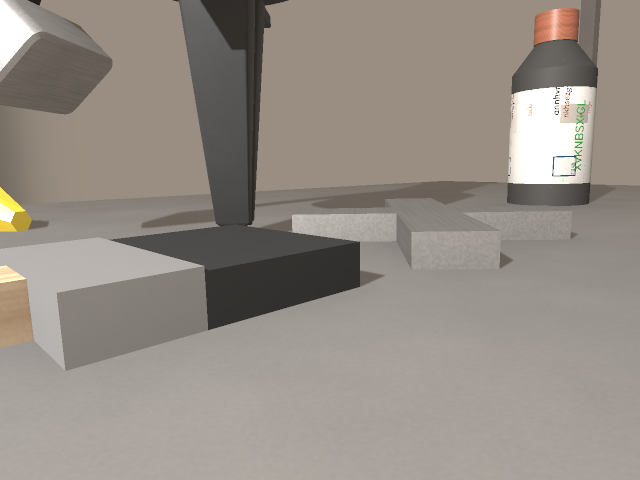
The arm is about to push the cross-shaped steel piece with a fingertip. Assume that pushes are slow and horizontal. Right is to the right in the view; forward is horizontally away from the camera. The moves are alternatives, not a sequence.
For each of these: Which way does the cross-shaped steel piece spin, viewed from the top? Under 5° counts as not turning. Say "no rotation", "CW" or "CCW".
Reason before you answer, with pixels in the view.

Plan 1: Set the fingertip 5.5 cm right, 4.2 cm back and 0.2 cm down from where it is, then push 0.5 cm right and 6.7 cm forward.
Center of mass: (424, 223)
Path: (369, 242) to (365, 220)
Looking along the push, its line passes 2.5 cm left of the center of mass.
Pushing on the left turns it clockwise.
Answer: CW

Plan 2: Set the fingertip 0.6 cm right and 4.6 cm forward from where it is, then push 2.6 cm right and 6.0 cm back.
Center of mass: (424, 223)
Path: (261, 214) to (307, 228)
Looking along the push, its line passes 5.0 cm right of the center of mass.
Pushing on the right turns it counterclockwise.
Answer: CCW

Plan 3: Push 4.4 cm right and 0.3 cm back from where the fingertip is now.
Center of mass: (424, 223)
Path: (235, 224) to (335, 223)
Looking along the push, its line passes 0.2 cm right of the center of mass.
That leaves almost no lever to turn it.
Answer: no rotation
